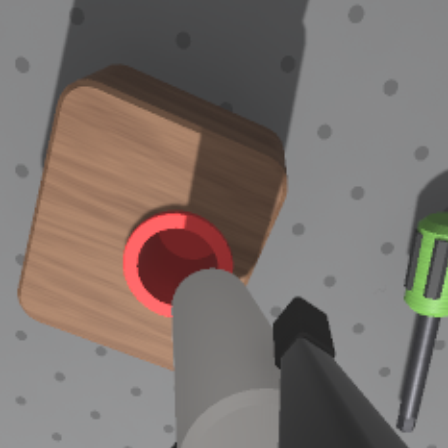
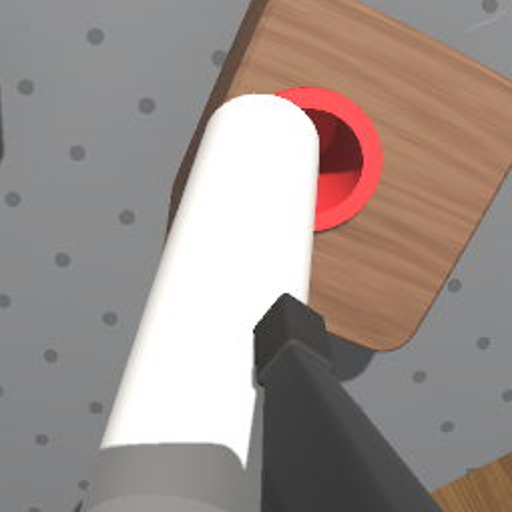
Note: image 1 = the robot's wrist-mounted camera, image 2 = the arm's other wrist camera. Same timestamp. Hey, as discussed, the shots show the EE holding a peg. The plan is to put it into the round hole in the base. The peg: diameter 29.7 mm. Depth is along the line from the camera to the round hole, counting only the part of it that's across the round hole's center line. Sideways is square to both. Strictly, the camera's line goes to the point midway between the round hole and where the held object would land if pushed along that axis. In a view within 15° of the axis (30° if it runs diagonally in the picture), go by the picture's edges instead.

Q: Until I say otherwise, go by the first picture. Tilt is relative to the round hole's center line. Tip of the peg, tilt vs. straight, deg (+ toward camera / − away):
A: -14°
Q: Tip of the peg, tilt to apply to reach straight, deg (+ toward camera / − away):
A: 14°
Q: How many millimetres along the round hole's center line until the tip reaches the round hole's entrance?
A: 15 mm
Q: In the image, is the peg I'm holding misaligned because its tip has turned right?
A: No
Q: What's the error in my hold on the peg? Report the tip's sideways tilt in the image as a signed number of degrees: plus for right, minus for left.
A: -5°
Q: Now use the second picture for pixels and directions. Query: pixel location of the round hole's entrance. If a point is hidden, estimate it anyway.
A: (308, 162)
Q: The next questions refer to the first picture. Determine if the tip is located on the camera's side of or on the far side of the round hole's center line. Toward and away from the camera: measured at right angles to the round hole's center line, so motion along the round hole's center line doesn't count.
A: Far side
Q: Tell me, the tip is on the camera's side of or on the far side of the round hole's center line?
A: Far side
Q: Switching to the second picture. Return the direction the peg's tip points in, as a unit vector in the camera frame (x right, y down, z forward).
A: [0.17, -0.73, 0.66]
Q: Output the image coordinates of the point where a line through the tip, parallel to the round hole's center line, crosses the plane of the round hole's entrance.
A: (258, 129)
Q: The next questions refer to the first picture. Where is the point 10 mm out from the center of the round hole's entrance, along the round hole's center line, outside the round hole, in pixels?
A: (174, 279)
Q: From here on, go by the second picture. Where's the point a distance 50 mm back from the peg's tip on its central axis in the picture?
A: (239, 251)
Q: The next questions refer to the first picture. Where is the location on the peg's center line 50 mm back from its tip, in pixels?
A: (223, 346)
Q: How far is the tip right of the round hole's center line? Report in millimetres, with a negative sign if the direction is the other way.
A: 16
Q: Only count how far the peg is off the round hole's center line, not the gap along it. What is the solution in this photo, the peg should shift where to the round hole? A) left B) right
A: A
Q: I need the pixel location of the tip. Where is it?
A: (211, 308)
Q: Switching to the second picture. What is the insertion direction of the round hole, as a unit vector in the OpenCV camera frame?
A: [0.02, -0.58, 0.81]
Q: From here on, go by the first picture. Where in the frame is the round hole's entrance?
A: (177, 268)
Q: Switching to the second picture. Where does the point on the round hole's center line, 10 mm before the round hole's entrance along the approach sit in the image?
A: (312, 173)
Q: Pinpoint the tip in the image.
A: (262, 143)
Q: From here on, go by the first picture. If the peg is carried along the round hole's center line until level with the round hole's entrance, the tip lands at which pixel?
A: (214, 292)
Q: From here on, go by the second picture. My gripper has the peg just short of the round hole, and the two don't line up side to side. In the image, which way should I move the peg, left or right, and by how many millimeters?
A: Right, 10 mm
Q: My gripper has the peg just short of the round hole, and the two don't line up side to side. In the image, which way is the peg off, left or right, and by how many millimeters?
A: Left, 10 mm
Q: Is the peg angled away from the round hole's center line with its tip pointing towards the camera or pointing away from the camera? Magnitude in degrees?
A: Towards, 9°
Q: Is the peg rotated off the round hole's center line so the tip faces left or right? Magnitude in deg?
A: Right, 12°
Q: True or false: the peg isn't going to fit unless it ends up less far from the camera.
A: False
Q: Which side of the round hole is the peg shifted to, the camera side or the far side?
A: The camera side, 13 mm.
